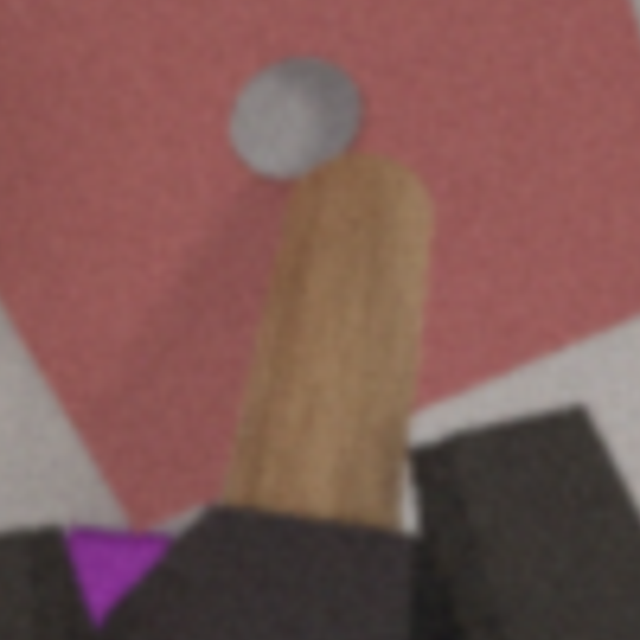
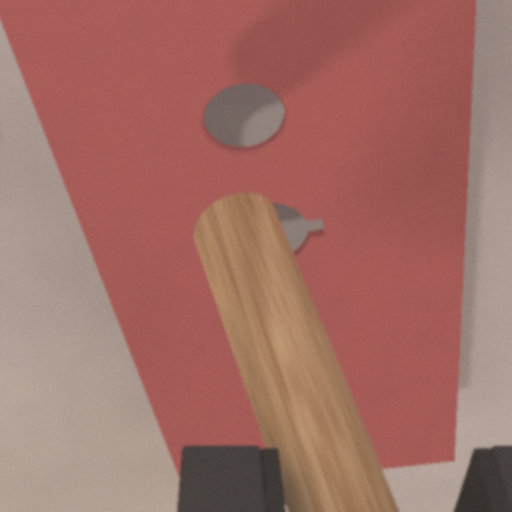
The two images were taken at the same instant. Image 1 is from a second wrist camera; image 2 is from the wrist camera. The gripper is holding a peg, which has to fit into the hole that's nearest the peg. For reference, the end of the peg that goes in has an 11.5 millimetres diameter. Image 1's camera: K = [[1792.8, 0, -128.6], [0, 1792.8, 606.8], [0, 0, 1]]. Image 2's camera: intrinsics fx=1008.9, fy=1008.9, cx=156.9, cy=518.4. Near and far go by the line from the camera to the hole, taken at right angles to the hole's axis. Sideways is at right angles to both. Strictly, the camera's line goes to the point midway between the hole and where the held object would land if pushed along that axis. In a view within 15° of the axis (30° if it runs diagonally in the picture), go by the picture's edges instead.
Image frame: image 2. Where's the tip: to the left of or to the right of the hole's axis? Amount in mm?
Left, 2 mm
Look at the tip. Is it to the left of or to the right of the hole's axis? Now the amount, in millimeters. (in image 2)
Left, 2 mm
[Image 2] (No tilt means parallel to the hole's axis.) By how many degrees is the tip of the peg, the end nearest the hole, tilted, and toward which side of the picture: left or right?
14° to the left
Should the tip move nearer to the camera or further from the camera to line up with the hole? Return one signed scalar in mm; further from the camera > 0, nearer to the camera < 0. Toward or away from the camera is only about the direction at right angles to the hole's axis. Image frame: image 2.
0
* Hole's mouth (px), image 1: (296, 122)
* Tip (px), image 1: (357, 218)
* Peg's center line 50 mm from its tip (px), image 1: (294, 612)
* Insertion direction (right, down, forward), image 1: [0.05, -0.59, 0.80]
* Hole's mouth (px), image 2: (244, 120)
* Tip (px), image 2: (235, 226)
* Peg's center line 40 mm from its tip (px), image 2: (326, 469)
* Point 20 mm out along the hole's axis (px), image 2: (249, 219)
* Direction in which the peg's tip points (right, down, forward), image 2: [-0.22, -0.84, 0.49]
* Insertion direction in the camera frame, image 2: [0.01, -0.87, 0.50]
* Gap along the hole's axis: 22 mm
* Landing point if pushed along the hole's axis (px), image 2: (230, 119)
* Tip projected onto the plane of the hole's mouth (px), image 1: (318, 118)
